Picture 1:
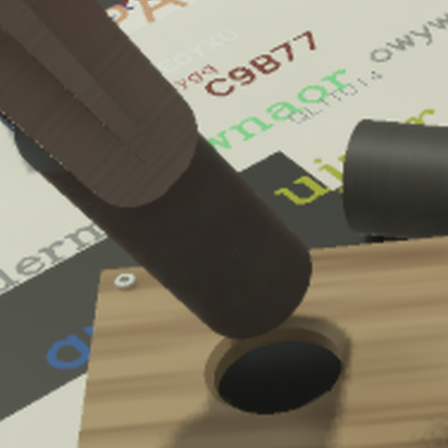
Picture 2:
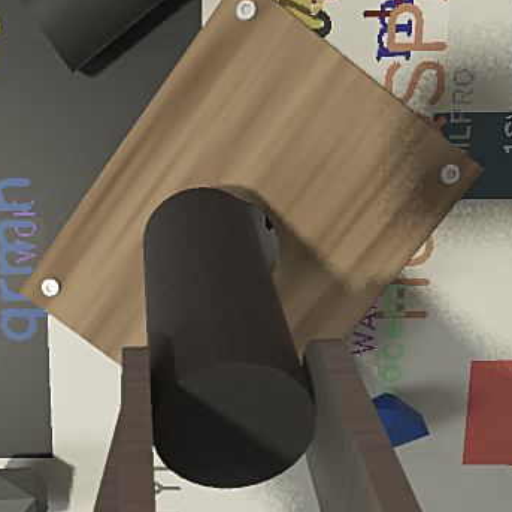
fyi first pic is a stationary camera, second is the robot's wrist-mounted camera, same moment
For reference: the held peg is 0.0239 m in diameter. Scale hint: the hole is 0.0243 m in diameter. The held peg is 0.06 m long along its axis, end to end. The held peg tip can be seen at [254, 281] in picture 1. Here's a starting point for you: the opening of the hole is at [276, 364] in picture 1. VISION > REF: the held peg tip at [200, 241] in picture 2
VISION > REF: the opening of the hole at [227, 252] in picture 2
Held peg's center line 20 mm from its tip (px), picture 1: [199, 228]
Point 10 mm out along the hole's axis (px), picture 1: [266, 324]
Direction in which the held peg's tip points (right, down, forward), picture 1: [0.31, 0.38, 0.87]
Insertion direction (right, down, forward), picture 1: [0.05, 0.68, 0.73]
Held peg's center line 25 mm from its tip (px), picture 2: [211, 304]
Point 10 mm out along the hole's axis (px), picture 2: [230, 254]
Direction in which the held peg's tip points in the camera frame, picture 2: [-0.03, -0.60, 0.80]
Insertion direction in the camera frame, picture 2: [0.03, -0.22, 0.98]
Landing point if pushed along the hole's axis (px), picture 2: [198, 239]
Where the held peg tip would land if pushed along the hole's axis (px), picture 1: [269, 340]
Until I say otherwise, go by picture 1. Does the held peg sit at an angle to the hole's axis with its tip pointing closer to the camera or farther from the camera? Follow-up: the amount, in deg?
14 degrees farther
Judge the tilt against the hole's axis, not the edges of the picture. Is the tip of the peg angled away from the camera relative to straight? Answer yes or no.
yes
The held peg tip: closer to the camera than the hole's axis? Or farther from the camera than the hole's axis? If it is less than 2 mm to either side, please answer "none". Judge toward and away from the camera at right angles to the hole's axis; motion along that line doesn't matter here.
Farther
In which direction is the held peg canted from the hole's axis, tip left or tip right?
Right
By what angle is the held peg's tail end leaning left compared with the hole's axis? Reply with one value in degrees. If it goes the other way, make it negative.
20
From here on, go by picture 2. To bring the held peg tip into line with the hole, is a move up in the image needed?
No
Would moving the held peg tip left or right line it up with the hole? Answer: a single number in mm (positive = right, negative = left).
6.7
